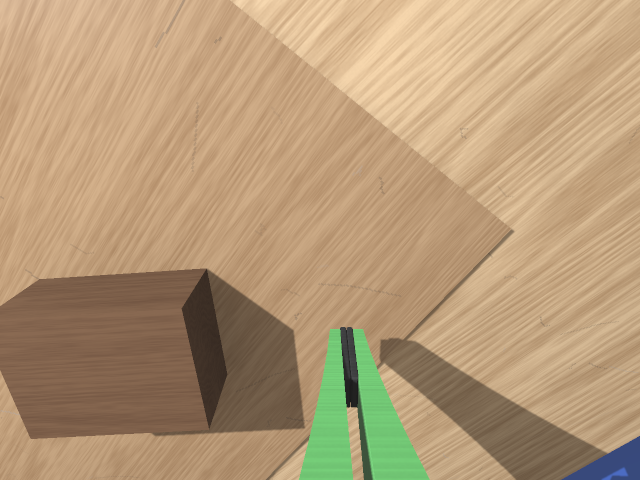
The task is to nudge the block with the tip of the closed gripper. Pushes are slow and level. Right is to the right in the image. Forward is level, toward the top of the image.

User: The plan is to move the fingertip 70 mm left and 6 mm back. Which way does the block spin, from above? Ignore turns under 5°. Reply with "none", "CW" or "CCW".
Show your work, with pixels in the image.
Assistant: The push goes from (345, 340) to (171, 351).
In the image, it goes mostly left.
The center of mass is at (120, 351). Projected to the push's height, it's at (117, 356).
The push's line passes through the center of mass.
Pushing left, through the center of mass, slides it with almost no turn.
Answer: none

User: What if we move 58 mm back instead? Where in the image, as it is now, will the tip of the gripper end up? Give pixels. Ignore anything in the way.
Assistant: (342, 447)

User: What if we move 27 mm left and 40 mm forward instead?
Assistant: (274, 247)

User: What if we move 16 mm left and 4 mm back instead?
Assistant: (305, 347)
